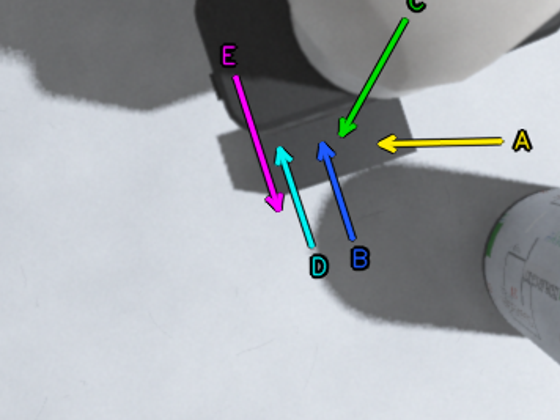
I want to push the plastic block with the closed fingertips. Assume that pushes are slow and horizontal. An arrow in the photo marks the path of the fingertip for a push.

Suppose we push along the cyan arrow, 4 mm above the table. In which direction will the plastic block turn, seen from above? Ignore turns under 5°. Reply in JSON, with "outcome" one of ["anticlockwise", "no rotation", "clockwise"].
{"outcome": "clockwise"}
